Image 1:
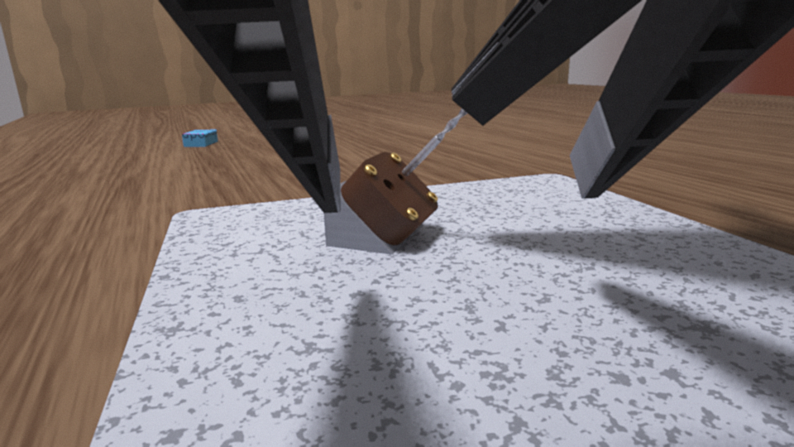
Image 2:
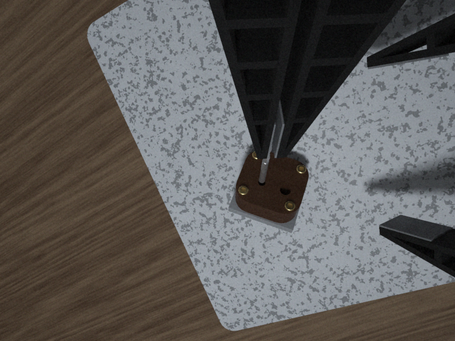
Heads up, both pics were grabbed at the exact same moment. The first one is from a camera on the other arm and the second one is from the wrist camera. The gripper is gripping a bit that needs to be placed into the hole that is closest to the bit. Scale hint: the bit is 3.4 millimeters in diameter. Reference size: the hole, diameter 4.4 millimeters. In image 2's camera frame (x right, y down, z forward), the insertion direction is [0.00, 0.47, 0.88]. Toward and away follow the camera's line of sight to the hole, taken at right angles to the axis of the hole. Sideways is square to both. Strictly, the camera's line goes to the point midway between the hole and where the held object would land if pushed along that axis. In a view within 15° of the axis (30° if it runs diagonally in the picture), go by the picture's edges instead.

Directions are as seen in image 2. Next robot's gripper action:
It's lined up and straight, so guide it straight in.
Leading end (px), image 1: (404, 173)
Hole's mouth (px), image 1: (401, 177)
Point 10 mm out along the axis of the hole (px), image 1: (416, 161)
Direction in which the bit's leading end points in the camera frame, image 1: [-0.62, 0.62, 0.48]
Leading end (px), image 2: (261, 180)
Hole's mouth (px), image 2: (261, 182)
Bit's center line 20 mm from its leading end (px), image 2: (265, 163)
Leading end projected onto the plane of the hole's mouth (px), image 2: (261, 182)
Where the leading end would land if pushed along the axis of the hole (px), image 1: (401, 177)
